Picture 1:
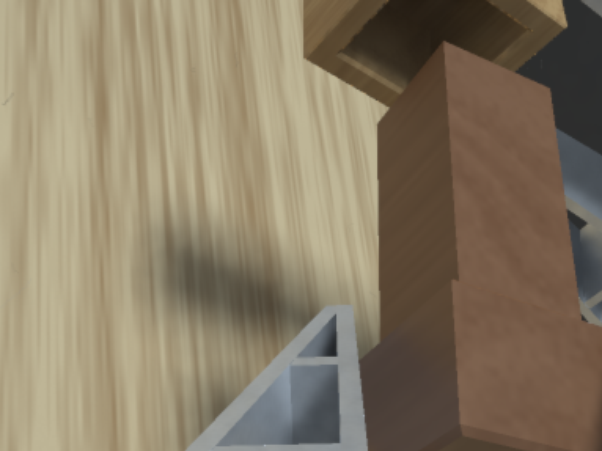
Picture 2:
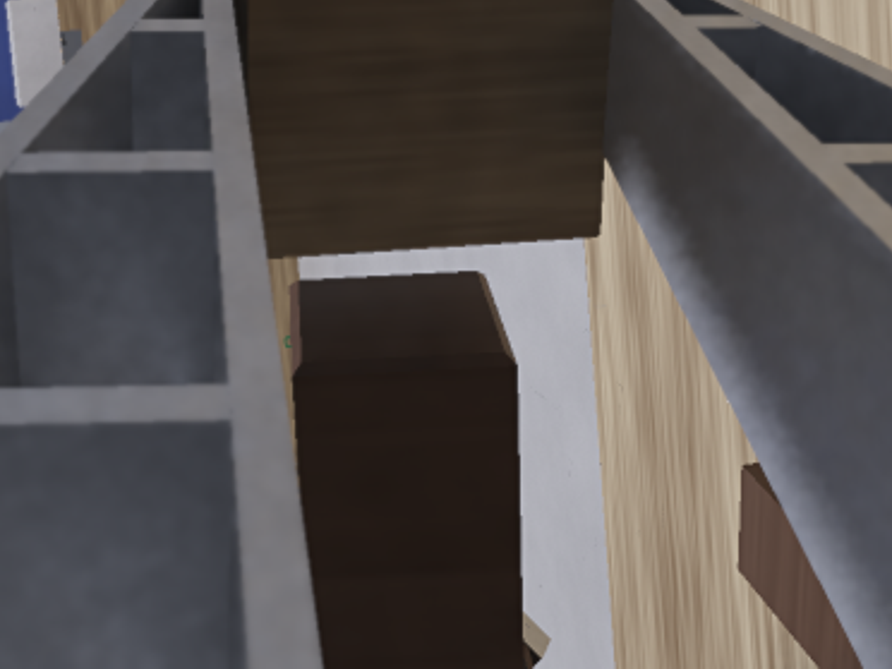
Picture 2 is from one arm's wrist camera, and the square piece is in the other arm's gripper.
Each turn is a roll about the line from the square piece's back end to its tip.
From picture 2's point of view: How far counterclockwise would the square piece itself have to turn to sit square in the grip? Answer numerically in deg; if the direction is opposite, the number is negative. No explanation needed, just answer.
-28

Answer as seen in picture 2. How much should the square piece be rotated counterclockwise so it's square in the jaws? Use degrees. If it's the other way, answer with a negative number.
-28

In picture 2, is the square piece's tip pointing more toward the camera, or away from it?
Toward
